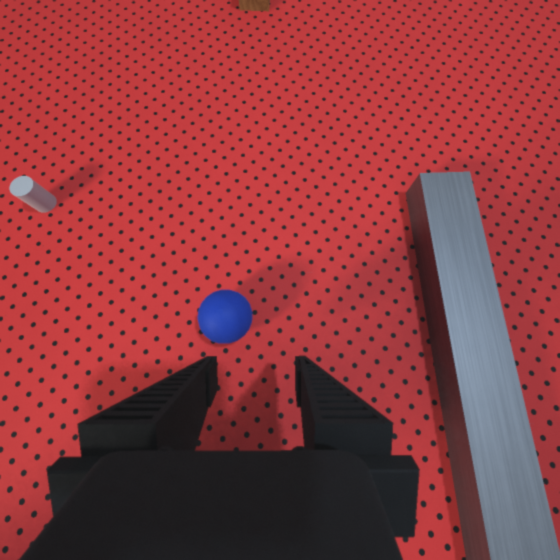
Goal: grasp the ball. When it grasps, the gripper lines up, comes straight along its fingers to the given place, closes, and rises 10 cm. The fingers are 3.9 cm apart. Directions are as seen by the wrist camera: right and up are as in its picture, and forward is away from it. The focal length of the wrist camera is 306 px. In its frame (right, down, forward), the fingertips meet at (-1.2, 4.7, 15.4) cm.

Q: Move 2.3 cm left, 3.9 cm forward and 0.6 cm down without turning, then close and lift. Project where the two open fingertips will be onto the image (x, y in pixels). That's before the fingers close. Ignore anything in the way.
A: (193, 363) and (255, 362)

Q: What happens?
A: The fingers miss it, and close on air.
